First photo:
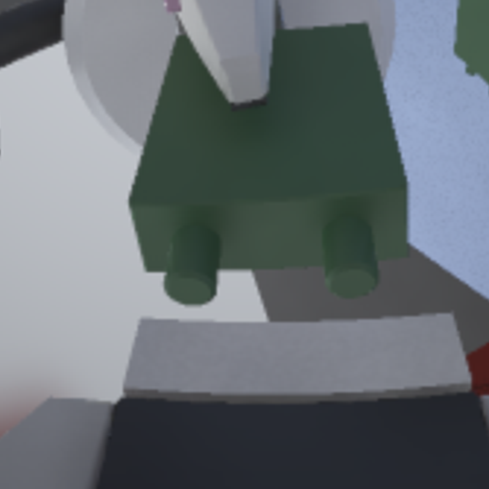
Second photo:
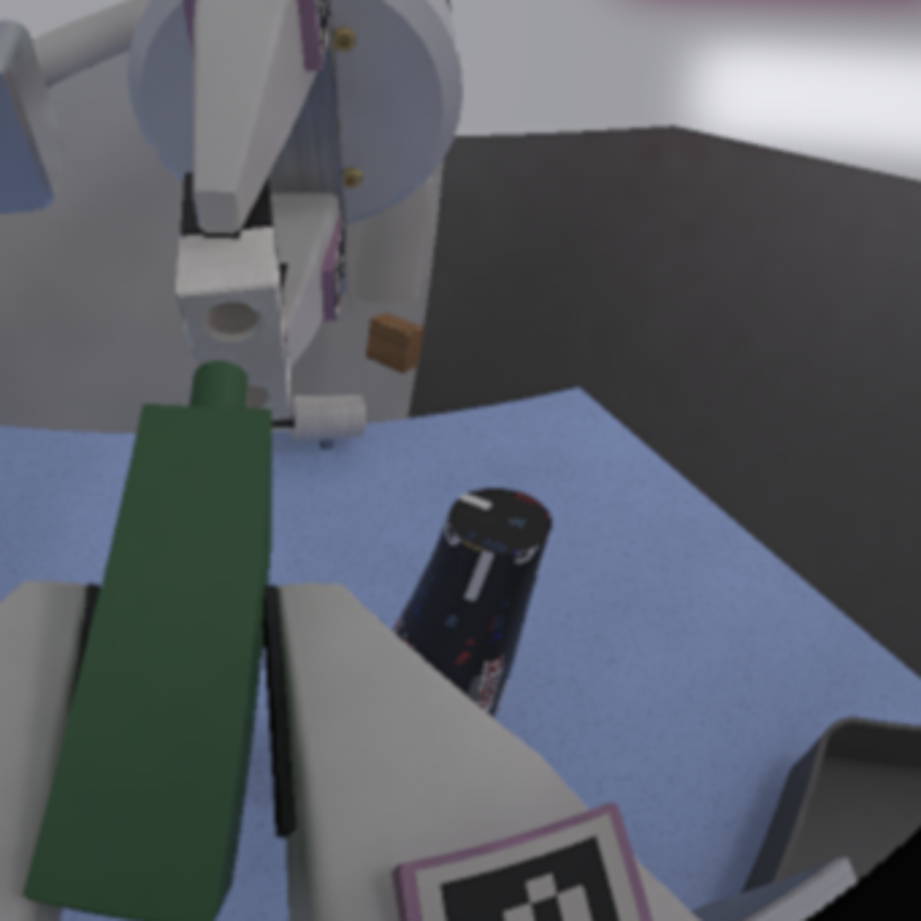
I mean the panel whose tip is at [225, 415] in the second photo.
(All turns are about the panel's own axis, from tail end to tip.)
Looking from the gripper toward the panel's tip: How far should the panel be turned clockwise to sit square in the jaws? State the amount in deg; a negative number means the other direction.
6
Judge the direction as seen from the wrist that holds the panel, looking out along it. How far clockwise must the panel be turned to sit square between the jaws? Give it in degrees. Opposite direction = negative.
6
